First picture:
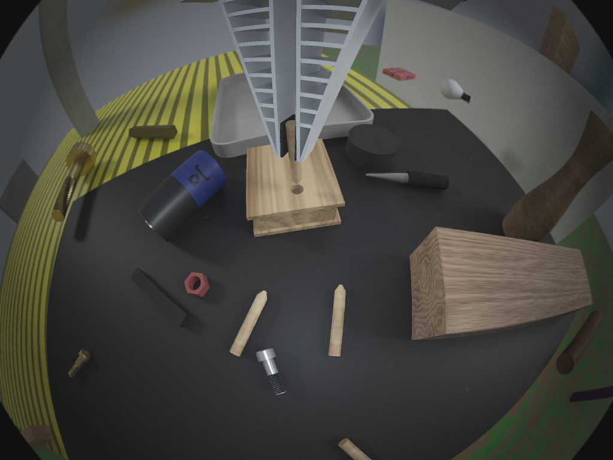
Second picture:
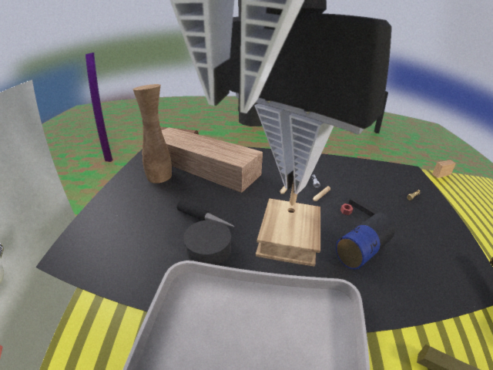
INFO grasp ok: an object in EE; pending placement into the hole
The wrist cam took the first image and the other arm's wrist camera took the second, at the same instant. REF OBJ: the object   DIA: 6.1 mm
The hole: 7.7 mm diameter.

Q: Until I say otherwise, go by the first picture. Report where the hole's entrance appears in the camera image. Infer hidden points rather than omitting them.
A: (297, 189)
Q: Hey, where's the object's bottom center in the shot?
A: (296, 182)
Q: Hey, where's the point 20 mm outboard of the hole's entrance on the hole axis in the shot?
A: (295, 163)
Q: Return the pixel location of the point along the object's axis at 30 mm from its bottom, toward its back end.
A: (293, 138)
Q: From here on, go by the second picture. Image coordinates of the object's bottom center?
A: (292, 205)
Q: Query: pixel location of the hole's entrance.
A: (291, 210)
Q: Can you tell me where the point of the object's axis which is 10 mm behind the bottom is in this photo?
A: (293, 197)
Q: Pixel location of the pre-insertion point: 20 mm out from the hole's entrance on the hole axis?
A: (294, 194)
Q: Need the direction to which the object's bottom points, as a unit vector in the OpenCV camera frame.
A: [-0.03, 0.83, 0.56]
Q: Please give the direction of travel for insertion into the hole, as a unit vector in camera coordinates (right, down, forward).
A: [-0.03, 0.83, 0.55]
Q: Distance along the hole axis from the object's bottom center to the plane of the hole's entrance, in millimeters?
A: 6.3 mm
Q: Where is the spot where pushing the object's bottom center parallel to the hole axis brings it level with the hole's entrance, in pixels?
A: (291, 210)
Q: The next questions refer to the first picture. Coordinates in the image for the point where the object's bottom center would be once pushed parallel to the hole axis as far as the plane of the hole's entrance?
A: (297, 190)
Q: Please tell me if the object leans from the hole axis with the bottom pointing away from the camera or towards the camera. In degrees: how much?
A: 0 deg
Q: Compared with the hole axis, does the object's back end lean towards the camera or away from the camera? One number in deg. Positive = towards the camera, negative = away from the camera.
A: 0
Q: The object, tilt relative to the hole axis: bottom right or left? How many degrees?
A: 0 deg
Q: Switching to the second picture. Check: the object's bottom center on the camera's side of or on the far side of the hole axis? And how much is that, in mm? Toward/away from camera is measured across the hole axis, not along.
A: Far side, 0.6 mm
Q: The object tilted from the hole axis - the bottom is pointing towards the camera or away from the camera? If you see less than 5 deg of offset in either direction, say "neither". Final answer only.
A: neither
